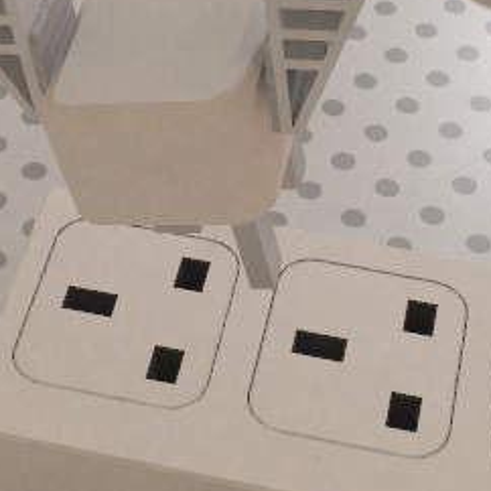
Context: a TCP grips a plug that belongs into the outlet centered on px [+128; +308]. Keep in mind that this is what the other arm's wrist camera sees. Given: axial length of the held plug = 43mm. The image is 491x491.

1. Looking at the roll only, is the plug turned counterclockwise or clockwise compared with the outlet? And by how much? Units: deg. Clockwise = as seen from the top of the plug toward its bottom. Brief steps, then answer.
Across its bottom, its midline runs from (159, 226) to (292, 226)
Matched to the outlet, that would run from (159, 226) to (292, 226)
So it's rolled about 0°
Answer: 0 degrees
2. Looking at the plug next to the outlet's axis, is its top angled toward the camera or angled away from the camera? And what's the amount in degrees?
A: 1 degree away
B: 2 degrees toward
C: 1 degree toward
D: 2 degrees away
D
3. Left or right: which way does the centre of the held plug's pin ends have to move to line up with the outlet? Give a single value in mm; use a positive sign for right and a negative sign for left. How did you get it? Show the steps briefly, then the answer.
Bottom at (224, 226), outlet at (128, 308)
Gap along the axis ≈ 34.2 mm
Pushed straight in, it lands at (216, 353)
Its miss has a component of 88.9 px right
Scale that way ≈ 5.46 px/mm
Offset = 88.9 / 5.46 = 16.3 mm
Answer: -16.3
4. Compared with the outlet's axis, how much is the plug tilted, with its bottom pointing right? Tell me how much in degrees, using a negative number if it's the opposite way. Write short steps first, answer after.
Bottom at (224, 226)
30 mm back along its center line: (181, 91)
If it were straight, that would be at (233, 93)
The difference has a component of 51.6 px left
At about 6.57 px/mm, that's 51.6 / 6.57 = 7.9 mm
Its top leans asin(7.9 / 30) = 15° that way, so its bottom points right
Answer: 15
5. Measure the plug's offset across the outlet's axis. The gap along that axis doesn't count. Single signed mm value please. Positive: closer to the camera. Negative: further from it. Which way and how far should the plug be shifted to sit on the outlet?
-9.7
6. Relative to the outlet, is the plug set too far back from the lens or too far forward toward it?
Too far forward toward the lens, 9.7 mm.
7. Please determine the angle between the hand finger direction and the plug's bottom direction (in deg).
7 degrees
